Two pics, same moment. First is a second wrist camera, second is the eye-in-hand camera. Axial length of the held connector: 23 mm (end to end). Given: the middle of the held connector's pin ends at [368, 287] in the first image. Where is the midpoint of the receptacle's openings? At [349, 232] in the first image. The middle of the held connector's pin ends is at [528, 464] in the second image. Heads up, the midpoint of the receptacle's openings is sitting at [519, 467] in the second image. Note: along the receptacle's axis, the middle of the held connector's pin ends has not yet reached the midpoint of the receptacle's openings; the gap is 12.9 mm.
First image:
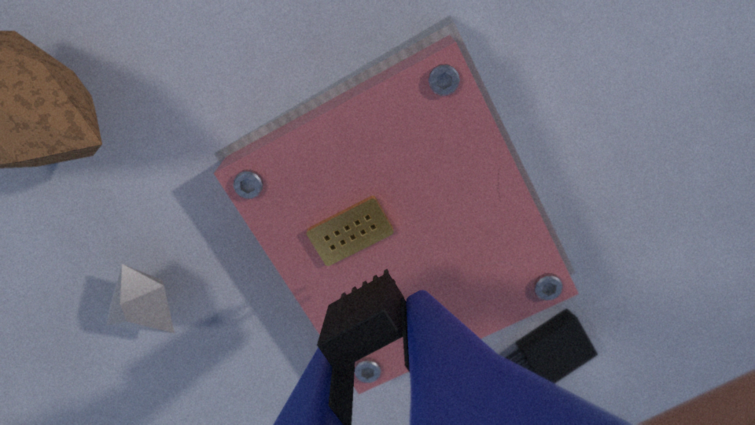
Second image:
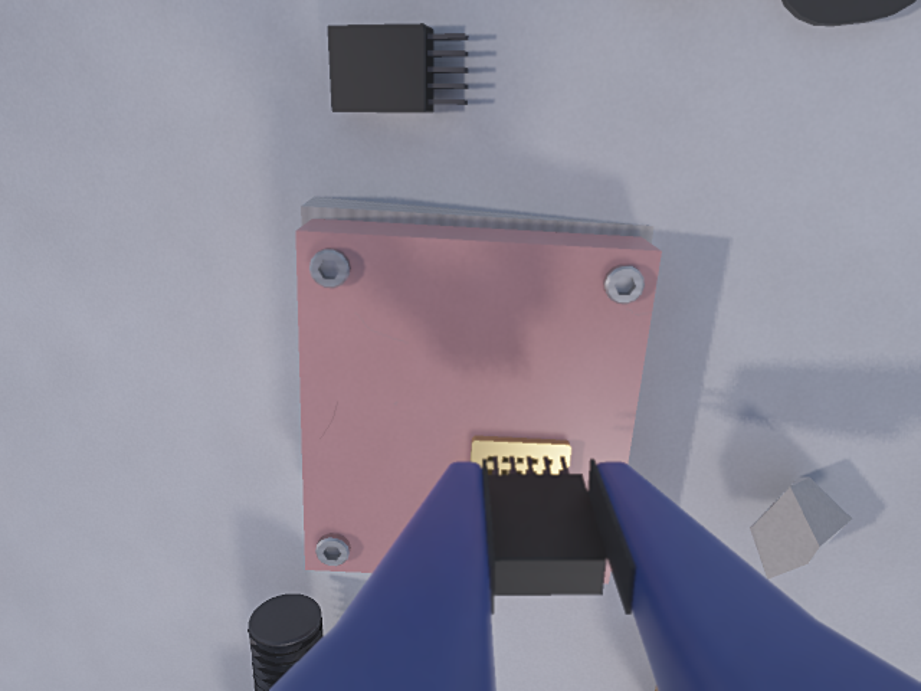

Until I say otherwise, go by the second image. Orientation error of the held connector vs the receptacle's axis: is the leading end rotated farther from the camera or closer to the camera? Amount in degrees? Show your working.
Leading end at [528, 464]
20 mm back along its center line: [544, 558]
If it were straight, that would be at [544, 546]
The difference has a component of 12.0 px farther from the camera
At about 6.74 px/mm, that's 12.0 / 6.74 = 1.8 mm
Its rear end leans asin(1.8 / 20) = 5° that way, so its leading end points closer to the camera
Answer: 5° closer
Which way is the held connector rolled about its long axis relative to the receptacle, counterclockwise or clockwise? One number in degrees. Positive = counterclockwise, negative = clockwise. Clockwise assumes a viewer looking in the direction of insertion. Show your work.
Across its leading end, its midline runs from [492, 464] to [564, 464]
Matched to the receptacle, that would run from [492, 463] to [563, 466]
So it's rolled about 3° counterclockwise
Answer: 3
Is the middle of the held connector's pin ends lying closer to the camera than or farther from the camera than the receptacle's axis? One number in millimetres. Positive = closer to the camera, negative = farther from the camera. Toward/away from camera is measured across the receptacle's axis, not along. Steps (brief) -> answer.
The second image: leading end at [528, 464], receptacle at [519, 467]
The first image: leading end at [368, 287], receptacle at [349, 232]
Let g be the gap along the axis, d the offset away from the second image's camera, and s the offset to the right in the second image
s ≈ 1.5 mm
In the second image it looks -0.2 mm out along the axis: 0.51 g + 0.86 d - 0.01 s = -0.2
In the first image it looks 10.8 mm out along the axis: 0.39 g - 0.61 d + 0.69 s = 10.8
Solving: g = 12.8 mm, d = -7.8 mm
Answer: 7.8
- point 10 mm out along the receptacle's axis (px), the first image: [348, 251]
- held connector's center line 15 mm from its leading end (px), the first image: [363, 320]
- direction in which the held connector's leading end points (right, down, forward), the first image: [0.05, -0.29, 0.96]
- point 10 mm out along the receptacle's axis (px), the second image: [524, 499]
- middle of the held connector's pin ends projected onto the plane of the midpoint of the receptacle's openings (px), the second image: [520, 426]
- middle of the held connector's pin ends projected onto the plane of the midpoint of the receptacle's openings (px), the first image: [369, 261]
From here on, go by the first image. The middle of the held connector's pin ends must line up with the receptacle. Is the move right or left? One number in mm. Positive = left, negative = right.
4.6
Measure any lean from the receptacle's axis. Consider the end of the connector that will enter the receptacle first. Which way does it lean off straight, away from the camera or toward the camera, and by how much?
Away from the camera, 4°
